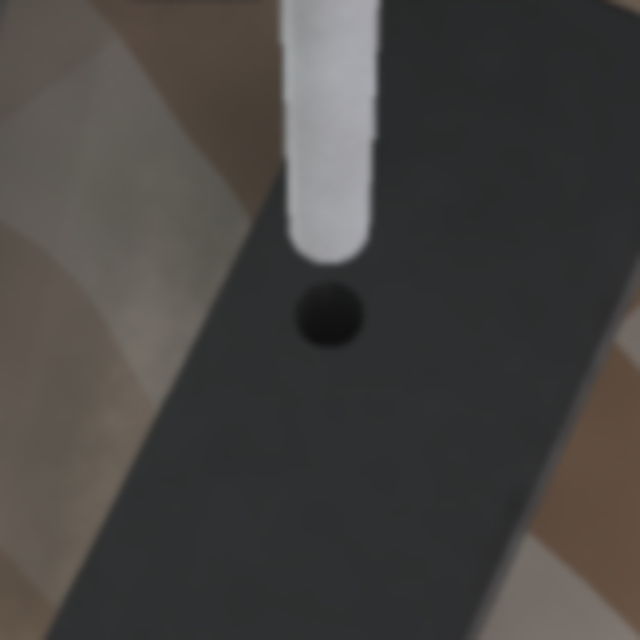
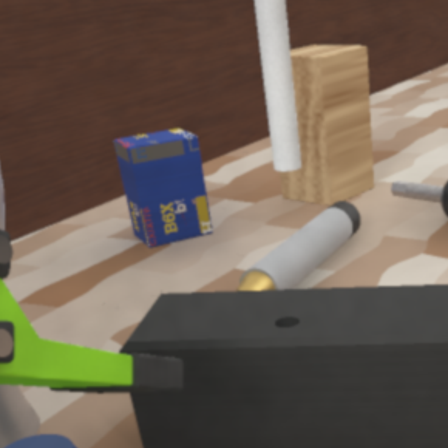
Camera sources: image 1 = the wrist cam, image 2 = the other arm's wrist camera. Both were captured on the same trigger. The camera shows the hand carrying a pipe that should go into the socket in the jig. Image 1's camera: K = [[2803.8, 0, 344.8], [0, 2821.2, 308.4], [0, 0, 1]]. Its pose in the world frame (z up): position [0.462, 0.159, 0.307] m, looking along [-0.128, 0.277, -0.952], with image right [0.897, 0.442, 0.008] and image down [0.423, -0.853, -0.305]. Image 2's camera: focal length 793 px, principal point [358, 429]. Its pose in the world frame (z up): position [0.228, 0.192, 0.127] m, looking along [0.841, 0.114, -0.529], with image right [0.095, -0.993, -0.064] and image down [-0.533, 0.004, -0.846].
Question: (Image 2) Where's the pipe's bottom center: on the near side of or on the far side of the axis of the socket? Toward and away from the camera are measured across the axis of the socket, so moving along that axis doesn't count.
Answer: far side
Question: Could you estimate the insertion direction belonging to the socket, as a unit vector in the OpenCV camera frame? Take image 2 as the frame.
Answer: [0.06, 0.85, 0.53]
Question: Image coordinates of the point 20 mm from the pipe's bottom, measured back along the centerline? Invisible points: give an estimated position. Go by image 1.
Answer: [329, 141]
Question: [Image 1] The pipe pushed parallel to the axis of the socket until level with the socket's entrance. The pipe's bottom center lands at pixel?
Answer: [328, 362]
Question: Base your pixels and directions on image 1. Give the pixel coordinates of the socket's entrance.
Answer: [329, 314]
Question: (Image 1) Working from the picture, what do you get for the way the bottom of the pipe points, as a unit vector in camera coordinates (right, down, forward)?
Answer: [-0.01, 0.30, 0.95]
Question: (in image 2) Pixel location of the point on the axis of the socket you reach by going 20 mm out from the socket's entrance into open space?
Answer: [278, 252]
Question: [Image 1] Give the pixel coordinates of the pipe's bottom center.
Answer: [329, 225]
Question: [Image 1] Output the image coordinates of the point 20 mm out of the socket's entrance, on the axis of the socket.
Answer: [330, 249]
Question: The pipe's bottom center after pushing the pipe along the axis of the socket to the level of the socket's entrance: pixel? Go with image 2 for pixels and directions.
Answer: [304, 318]
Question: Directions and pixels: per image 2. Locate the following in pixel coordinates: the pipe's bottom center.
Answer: [287, 167]
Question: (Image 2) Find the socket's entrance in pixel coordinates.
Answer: [287, 322]
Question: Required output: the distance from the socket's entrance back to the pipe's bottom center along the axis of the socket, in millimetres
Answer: 40.9 mm
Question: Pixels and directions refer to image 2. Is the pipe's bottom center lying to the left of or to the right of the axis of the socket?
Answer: right
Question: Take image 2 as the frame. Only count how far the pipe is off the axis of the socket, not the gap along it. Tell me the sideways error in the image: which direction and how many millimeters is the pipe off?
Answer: Right, 4.9 mm
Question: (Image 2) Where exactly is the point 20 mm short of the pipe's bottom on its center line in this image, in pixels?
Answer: [278, 81]
